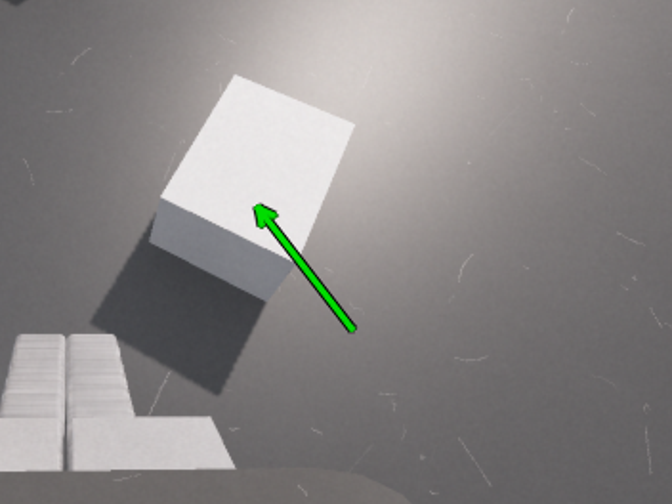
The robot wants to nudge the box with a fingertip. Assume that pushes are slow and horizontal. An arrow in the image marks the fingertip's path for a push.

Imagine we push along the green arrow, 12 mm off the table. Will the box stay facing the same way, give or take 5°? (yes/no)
no
